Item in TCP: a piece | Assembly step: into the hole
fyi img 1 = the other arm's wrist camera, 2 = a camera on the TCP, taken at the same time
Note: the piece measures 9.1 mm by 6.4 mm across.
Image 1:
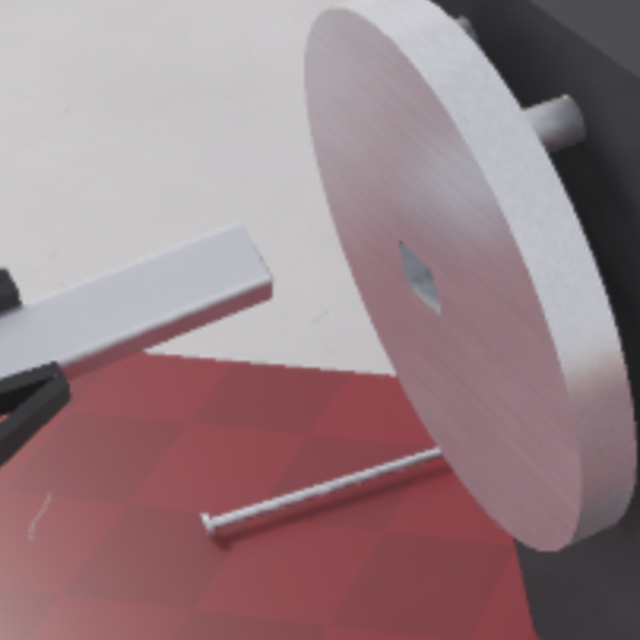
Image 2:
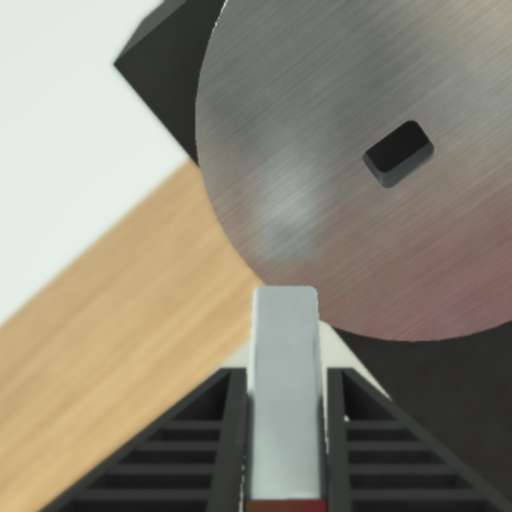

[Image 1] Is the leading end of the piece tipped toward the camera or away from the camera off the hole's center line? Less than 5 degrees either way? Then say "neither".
neither
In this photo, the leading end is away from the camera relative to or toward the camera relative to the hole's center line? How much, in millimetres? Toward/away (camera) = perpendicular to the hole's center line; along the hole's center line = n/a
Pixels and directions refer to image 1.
Away, 22.9 mm
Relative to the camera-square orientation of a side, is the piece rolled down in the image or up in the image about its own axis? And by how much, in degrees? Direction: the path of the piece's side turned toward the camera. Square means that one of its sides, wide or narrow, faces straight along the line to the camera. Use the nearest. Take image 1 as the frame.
Up, 22 degrees
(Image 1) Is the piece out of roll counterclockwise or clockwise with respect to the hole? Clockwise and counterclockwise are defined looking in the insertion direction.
Clockwise
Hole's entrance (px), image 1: (419, 277)
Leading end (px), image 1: (257, 259)
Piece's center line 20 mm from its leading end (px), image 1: (104, 319)
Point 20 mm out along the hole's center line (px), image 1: (261, 337)
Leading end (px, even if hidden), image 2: (285, 305)
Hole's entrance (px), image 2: (399, 154)
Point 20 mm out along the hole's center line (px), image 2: (411, 203)
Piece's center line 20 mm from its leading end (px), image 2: (285, 376)
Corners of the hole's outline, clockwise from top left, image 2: (359, 155), (413, 116), (439, 153), (385, 191)
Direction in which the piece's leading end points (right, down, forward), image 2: [-0.02, -0.55, 0.83]
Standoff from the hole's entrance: 11.7 mm
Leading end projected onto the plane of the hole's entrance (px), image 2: (286, 272)
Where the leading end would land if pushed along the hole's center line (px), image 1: (343, 228)
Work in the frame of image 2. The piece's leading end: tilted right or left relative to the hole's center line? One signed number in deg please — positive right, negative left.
-1
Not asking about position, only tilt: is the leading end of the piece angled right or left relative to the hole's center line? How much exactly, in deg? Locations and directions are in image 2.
Left, 1 degree
